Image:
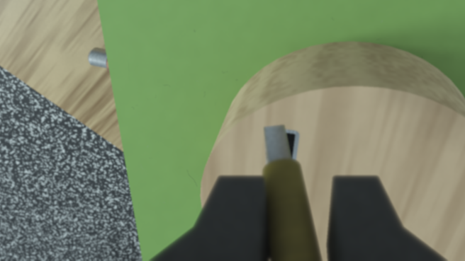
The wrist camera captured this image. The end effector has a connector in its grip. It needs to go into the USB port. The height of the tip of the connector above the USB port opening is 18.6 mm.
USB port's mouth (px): (285, 149)
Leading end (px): (274, 144)
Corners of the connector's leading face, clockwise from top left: (263, 126), (284, 123), (285, 161), (265, 164)
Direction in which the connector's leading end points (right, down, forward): [-0.17, -0.56, 0.81]
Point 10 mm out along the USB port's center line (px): (281, 174)
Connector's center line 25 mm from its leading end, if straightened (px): (255, 247)
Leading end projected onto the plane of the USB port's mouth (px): (283, 98)
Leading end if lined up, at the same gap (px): (277, 200)

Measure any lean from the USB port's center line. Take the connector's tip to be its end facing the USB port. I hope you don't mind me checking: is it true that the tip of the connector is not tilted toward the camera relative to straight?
No

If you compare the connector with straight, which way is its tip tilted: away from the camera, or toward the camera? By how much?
Toward the camera, 4 degrees

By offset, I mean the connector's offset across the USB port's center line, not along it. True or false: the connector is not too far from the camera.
True

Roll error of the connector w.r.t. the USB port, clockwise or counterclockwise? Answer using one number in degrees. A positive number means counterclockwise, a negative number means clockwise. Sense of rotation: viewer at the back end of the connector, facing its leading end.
6

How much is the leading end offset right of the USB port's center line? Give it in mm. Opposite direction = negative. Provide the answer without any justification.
-2.8

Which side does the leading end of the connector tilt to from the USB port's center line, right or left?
Left

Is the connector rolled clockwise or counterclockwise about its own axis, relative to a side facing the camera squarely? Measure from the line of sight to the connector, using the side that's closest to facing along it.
Clockwise
